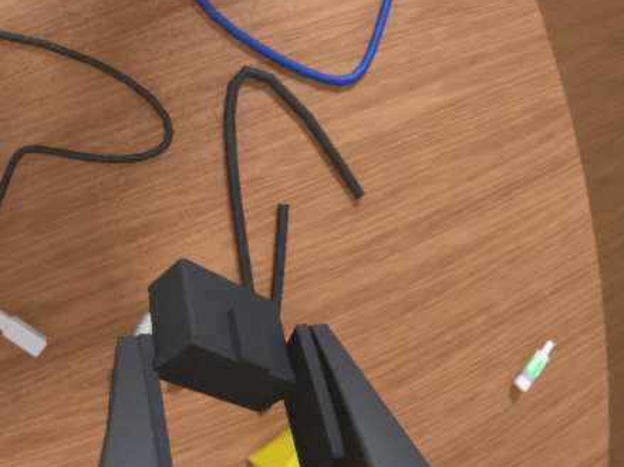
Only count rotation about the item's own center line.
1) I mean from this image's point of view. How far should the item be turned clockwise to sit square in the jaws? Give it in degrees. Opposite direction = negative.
-32
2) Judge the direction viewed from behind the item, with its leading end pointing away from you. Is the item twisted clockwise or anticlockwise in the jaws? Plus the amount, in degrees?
Clockwise, 32 degrees
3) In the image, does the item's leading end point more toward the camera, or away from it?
Away
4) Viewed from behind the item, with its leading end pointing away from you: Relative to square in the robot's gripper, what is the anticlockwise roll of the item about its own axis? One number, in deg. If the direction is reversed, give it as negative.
-32
